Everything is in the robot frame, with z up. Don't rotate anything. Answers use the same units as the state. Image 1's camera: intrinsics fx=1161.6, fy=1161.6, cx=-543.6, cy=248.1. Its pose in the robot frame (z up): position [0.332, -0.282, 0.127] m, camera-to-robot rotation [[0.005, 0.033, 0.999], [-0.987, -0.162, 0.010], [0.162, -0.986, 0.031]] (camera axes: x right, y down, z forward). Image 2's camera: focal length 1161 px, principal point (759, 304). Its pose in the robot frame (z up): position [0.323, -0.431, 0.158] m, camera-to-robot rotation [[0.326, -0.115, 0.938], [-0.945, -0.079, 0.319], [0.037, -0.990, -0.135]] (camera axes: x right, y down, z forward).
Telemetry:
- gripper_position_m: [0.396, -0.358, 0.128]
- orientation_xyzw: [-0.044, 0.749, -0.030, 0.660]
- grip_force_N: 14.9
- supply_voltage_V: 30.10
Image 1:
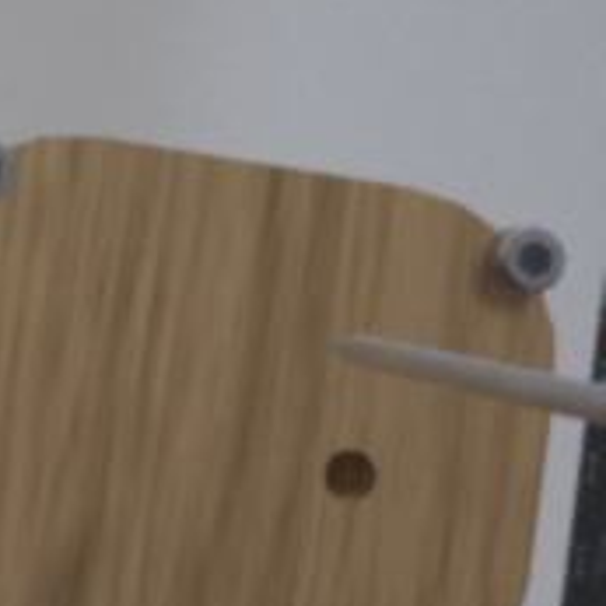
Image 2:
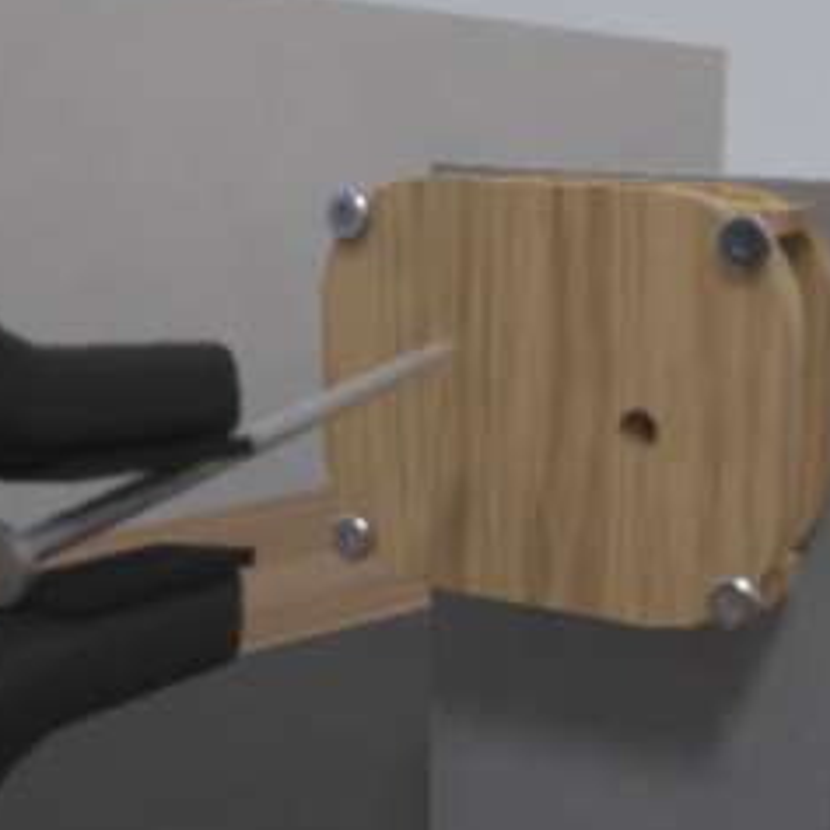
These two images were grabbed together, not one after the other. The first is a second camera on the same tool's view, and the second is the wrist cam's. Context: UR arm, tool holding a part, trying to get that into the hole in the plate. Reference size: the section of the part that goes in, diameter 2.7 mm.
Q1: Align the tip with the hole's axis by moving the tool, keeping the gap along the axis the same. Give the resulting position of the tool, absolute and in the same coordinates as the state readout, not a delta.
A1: [0.396, -0.373, 0.116]
